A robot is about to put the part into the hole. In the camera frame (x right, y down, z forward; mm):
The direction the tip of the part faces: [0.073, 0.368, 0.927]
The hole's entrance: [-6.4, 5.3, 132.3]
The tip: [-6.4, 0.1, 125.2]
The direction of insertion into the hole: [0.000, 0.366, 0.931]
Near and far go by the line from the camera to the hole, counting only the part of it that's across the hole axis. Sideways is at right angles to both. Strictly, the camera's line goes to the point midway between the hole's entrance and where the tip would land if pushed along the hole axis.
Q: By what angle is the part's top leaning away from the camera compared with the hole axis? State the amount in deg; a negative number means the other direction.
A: 1

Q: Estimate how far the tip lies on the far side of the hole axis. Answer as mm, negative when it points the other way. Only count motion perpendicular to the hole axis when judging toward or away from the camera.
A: 2.2

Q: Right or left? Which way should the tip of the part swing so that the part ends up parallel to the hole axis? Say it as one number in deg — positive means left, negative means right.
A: 4
